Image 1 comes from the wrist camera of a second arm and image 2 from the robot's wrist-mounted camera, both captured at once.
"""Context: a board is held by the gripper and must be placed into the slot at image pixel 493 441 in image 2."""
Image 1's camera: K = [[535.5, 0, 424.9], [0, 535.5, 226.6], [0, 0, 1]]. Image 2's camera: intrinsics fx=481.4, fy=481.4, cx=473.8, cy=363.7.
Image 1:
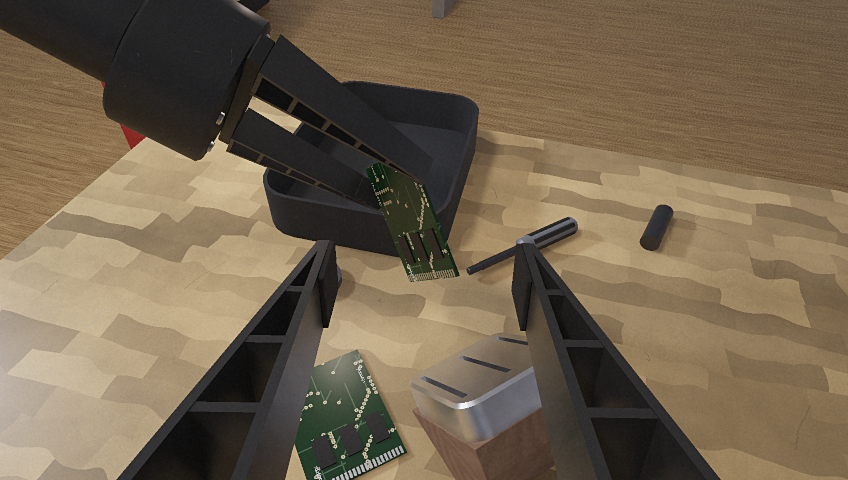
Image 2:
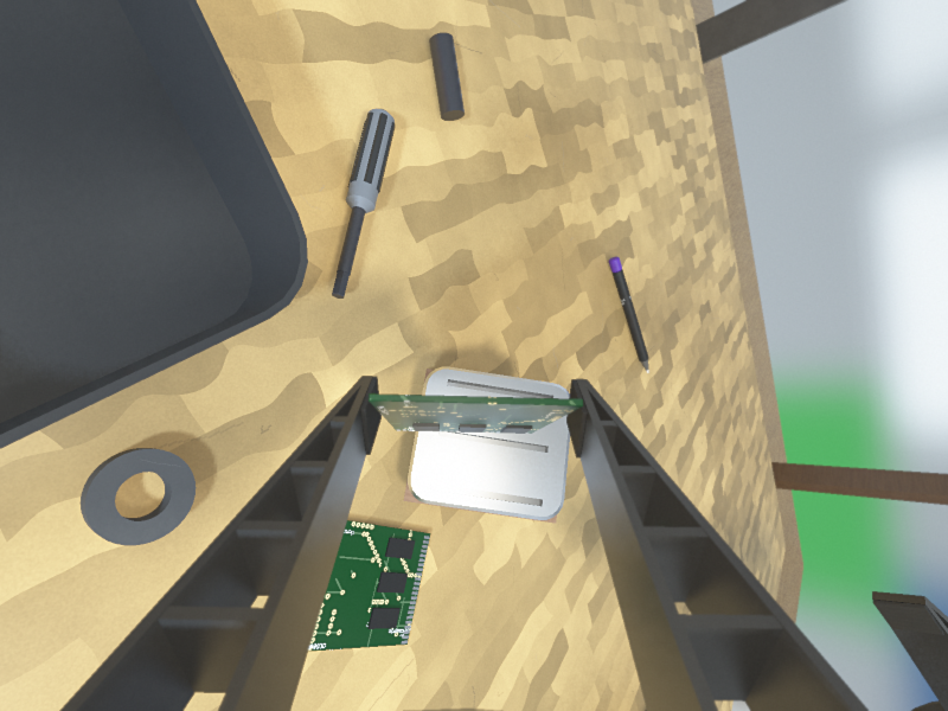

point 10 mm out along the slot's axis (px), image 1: [474, 343]
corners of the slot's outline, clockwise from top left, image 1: [457, 358], [462, 355], [511, 369], [506, 372]
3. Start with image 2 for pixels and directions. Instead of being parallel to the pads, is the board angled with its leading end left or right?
left
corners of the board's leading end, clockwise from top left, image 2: [397, 426], [530, 429], [530, 433], [397, 430]
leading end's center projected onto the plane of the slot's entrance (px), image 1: [465, 360]
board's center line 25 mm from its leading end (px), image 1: [414, 232]
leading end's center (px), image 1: [433, 279]
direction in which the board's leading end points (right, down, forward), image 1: [0.36, 0.93, 0.05]
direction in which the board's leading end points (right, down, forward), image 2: [-0.06, 0.24, 0.97]
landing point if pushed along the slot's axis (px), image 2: [459, 440]
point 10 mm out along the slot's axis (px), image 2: [496, 439]
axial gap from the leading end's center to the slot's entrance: 0.0439 m
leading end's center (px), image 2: [464, 429]
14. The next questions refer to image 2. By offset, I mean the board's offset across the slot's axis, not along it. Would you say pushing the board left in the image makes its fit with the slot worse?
Yes
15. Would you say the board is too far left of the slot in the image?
Yes
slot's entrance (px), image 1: [482, 363]
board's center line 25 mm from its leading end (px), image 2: [468, 421]
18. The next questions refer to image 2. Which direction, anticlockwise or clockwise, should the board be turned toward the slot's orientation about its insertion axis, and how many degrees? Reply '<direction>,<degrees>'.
clockwise,7.4
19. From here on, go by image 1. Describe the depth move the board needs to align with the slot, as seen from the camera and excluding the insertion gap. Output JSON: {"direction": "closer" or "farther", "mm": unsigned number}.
{"direction": "closer", "mm": 13.0}
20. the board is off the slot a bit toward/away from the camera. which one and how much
away, 13.0 mm
